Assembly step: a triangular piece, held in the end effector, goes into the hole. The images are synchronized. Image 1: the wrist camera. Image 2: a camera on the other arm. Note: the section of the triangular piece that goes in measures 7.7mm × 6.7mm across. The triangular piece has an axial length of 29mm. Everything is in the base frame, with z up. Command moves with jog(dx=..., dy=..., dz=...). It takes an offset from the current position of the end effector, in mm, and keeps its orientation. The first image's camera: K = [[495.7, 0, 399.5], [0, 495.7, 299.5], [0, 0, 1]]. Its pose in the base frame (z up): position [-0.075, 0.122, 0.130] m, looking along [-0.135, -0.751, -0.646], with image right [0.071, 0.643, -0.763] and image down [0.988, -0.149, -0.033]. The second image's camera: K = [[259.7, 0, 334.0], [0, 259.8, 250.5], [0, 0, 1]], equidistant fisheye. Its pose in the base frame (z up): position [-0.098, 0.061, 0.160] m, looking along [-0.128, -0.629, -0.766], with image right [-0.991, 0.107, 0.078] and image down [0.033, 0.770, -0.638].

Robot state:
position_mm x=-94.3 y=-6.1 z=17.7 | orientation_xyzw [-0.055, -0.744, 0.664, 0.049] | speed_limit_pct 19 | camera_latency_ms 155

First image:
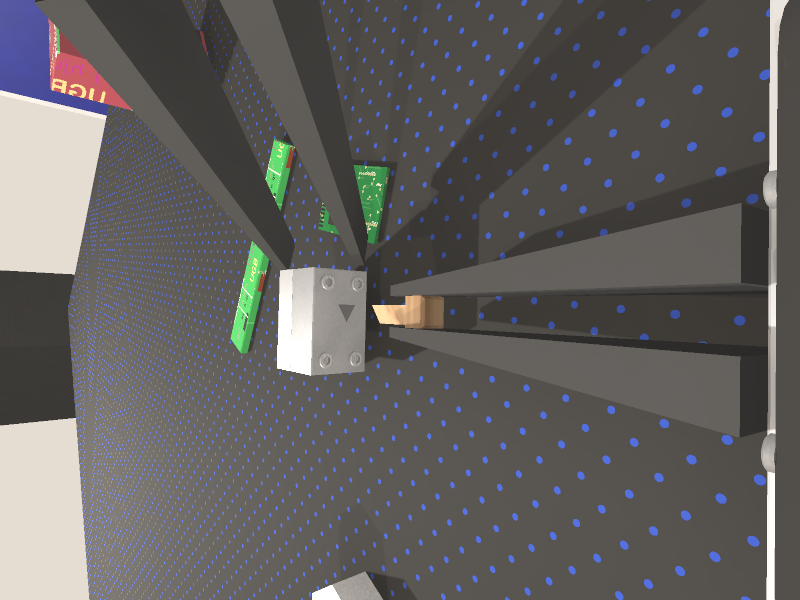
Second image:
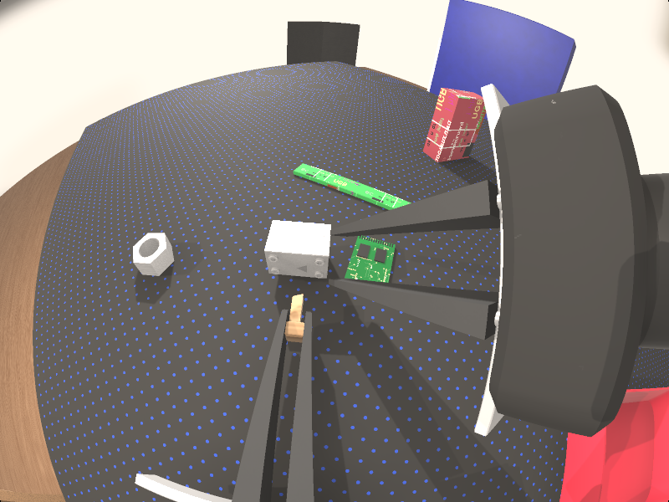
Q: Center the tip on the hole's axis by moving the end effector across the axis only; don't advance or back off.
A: jog(dx=0.1, dy=0.0, dz=0.0)
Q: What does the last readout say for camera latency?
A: 155 ms
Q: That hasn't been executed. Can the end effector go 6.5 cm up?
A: jog(dx=0.0, dy=0.0, dz=65.0)
